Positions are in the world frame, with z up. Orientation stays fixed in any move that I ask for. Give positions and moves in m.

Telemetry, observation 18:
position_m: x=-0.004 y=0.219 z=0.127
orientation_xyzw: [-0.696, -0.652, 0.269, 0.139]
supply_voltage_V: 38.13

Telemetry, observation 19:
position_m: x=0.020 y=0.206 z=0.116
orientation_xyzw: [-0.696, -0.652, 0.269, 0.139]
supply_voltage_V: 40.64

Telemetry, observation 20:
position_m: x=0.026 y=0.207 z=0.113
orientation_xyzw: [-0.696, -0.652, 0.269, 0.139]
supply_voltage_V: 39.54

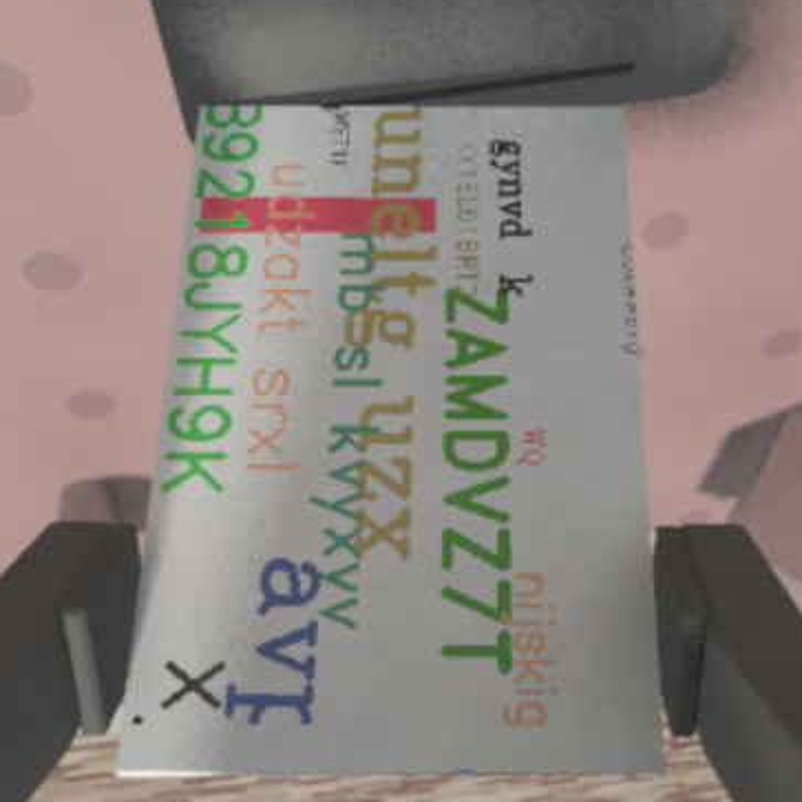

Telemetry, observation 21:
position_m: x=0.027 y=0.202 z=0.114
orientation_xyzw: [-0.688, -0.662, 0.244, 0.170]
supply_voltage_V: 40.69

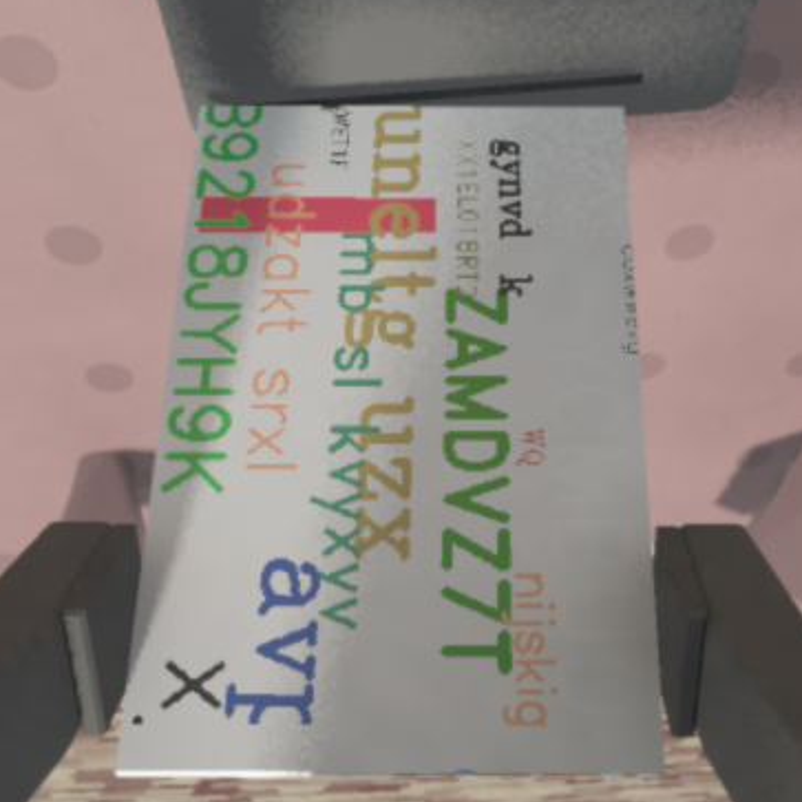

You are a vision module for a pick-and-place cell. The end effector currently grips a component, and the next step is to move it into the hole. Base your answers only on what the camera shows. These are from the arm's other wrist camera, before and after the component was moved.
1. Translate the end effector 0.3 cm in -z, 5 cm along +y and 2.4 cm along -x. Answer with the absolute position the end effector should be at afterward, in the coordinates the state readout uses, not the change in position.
x=0.003 y=0.252 z=0.111
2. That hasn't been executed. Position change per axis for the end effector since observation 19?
x=0.007 y=-0.004 z=-0.002
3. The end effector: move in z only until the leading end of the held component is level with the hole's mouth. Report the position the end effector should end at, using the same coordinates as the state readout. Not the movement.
x=0.027 y=0.202 z=0.109
